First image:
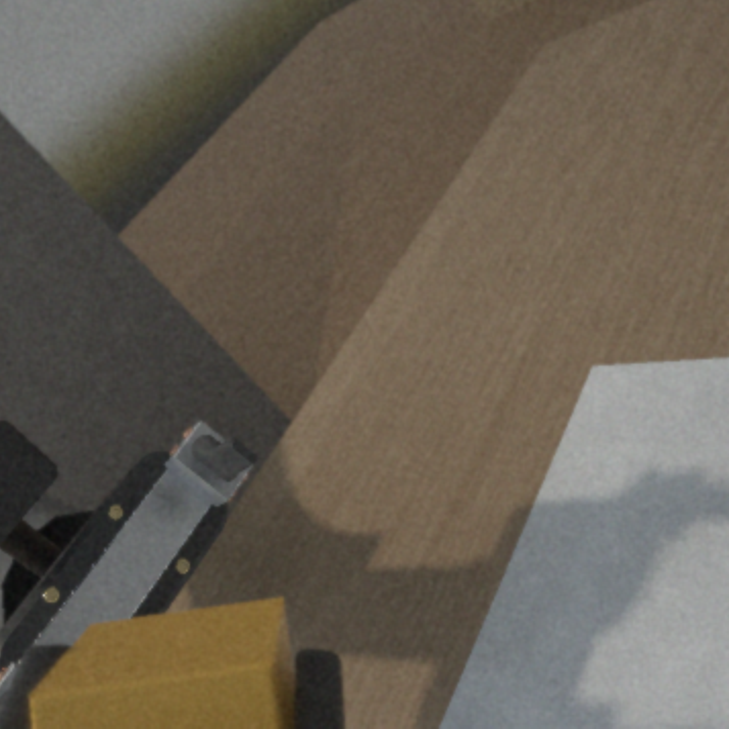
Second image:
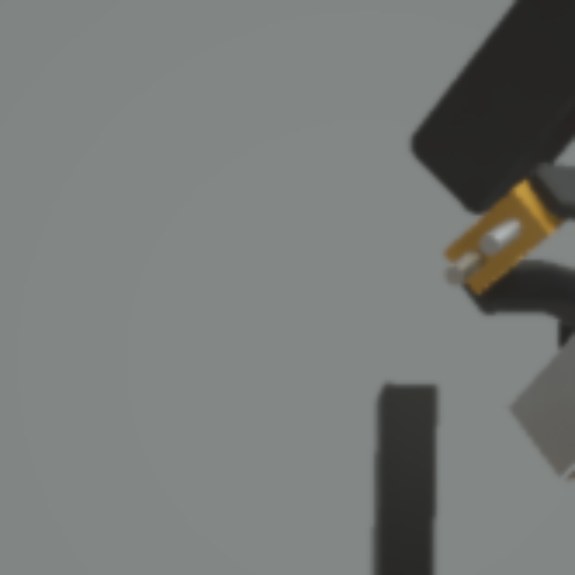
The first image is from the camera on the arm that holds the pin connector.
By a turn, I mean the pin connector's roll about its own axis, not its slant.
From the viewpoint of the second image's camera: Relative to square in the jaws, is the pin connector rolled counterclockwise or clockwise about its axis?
clockwise
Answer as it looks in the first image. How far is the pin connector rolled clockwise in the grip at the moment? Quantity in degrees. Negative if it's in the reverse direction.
-9
